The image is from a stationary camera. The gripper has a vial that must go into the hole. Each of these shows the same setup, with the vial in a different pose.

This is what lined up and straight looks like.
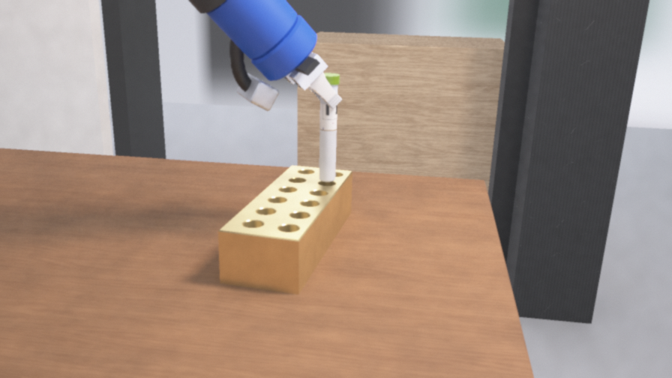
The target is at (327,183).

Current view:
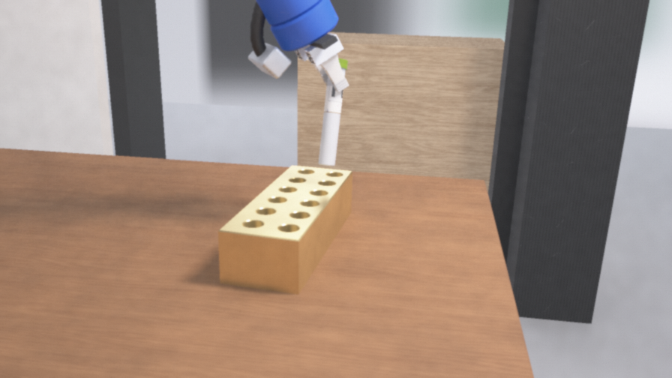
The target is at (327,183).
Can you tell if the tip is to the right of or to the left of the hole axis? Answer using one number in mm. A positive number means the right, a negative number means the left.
-1
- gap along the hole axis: 21 mm

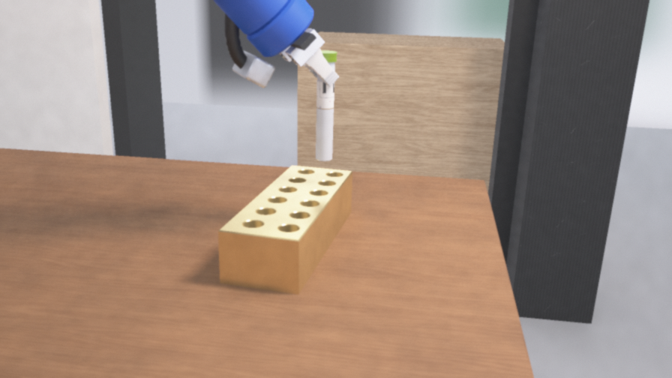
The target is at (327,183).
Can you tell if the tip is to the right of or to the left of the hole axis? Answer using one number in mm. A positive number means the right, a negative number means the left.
-4
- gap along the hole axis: 28 mm

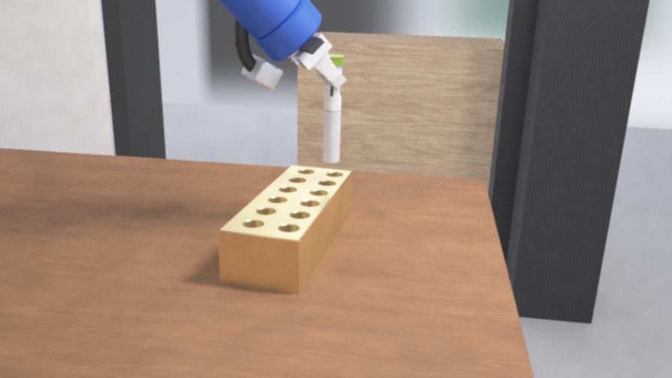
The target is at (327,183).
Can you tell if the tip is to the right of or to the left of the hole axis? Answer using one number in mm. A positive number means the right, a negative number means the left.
4
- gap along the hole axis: 23 mm

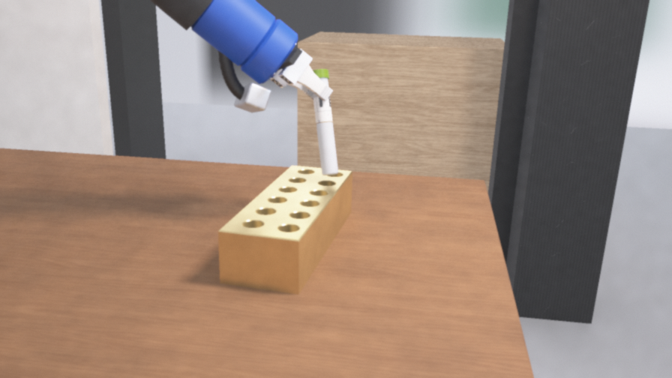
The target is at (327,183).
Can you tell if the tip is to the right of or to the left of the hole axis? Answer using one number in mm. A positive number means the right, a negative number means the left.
3
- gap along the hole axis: 10 mm

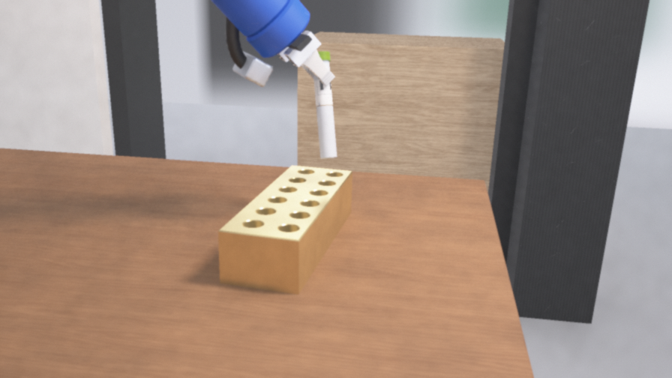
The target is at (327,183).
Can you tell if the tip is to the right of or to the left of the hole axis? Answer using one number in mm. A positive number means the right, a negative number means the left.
1
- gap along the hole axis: 27 mm

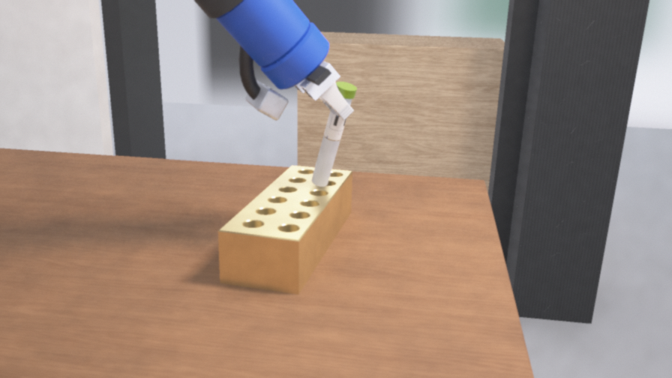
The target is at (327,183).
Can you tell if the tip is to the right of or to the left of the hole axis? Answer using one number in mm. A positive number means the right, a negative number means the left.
-9
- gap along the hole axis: 3 mm

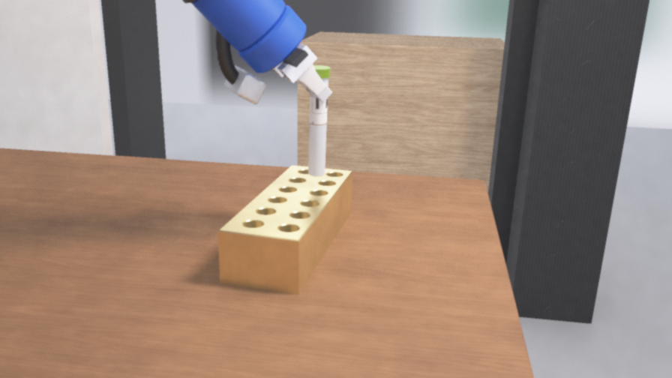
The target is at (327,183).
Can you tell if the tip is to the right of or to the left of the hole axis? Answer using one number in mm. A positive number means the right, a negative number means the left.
-12
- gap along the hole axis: 14 mm
